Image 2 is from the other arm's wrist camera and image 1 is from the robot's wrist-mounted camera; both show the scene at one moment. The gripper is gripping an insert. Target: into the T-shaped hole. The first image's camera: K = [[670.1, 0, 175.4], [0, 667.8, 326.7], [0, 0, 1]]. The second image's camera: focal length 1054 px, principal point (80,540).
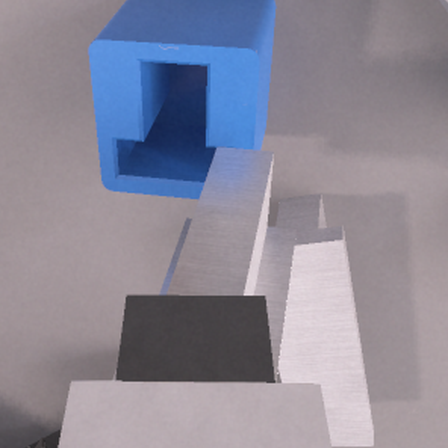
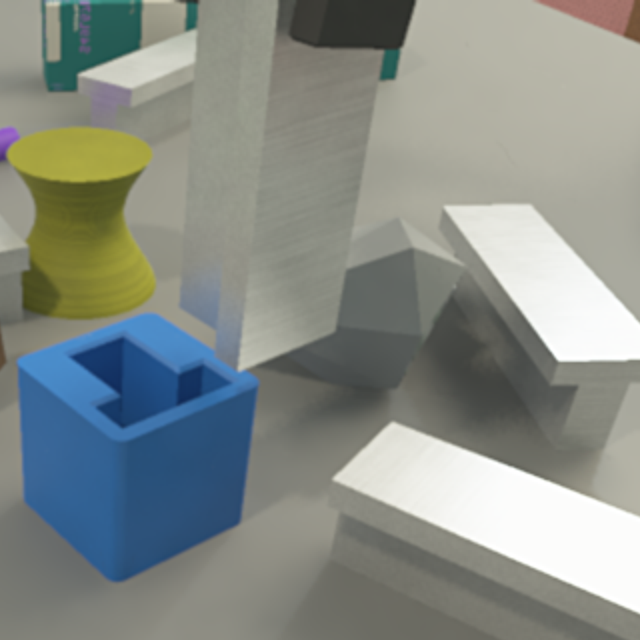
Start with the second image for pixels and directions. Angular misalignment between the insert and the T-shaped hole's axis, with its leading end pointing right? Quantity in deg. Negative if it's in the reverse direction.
0
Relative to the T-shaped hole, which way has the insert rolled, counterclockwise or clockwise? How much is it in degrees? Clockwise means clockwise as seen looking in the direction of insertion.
0°
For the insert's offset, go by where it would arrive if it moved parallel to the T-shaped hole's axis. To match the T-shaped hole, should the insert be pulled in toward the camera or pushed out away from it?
Pulled in
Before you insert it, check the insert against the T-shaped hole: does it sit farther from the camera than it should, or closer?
Farther
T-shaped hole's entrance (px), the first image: (173,126)
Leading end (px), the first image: (242,201)
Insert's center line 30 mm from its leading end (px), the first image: (220,288)
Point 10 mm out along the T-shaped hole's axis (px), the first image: (163,148)
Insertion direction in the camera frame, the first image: [0.20, -0.66, 0.72]
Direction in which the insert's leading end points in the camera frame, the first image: [0.21, -0.66, 0.72]
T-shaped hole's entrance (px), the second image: (136,371)
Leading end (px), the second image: (243,324)
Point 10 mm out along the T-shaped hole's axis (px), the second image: (138,325)
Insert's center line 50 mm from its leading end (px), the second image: (273,45)
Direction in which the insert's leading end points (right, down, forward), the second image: [0.00, 0.76, 0.65]
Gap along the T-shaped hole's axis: 9.8 mm
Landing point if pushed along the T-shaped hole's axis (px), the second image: (238,369)
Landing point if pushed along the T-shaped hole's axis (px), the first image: (247,178)
